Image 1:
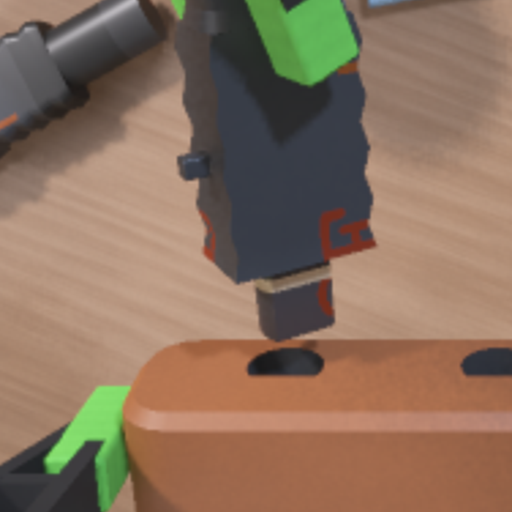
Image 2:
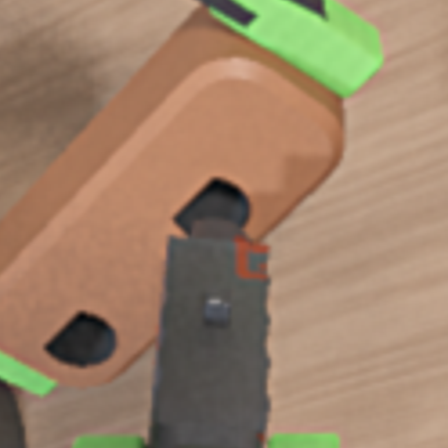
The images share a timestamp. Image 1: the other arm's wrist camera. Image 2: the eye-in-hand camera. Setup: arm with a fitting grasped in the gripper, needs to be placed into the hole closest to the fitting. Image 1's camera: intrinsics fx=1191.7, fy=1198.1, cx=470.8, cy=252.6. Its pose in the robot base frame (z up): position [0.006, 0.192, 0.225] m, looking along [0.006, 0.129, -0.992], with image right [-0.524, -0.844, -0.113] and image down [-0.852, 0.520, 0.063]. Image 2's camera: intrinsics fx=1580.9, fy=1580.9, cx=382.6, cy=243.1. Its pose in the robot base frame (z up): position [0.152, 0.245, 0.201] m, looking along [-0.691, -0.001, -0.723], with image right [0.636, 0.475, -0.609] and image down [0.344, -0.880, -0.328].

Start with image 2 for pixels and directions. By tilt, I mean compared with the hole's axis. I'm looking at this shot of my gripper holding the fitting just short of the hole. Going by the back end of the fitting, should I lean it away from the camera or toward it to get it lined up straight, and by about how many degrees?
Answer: Away from the camera, 2°
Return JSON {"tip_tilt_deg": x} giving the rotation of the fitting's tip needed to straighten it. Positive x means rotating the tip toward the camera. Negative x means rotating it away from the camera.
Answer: {"tip_tilt_deg": 2}
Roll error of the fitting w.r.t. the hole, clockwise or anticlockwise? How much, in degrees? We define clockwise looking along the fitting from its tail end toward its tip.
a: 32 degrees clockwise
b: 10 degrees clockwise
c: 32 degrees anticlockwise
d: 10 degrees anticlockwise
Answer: c
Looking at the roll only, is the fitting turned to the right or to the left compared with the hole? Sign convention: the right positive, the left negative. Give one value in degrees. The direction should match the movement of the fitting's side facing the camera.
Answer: -32
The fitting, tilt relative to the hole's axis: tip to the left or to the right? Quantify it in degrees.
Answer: left, 1 degree
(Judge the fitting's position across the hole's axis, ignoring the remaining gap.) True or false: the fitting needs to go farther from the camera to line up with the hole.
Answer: False
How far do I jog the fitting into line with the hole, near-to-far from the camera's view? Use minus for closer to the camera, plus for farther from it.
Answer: -2.3 mm
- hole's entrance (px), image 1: (285, 365)
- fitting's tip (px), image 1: (297, 326)
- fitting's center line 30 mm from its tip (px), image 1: (273, 96)
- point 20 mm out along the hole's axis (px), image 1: (275, 218)
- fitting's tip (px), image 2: (213, 249)
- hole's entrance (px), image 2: (210, 209)
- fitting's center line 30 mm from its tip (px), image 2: (205, 424)
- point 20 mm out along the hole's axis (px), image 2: (201, 319)
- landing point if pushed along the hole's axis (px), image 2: (215, 225)
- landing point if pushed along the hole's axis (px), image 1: (299, 358)
